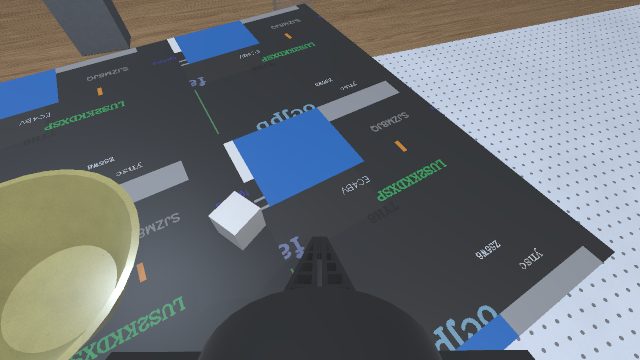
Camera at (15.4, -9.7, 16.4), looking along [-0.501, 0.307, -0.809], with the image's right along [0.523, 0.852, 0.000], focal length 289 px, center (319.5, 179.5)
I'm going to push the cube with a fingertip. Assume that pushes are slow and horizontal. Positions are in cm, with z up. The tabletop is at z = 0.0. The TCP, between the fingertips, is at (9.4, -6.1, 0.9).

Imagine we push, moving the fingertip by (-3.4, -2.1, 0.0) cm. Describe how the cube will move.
It slides, and turns counterclockwise by about 15° (seen from above).
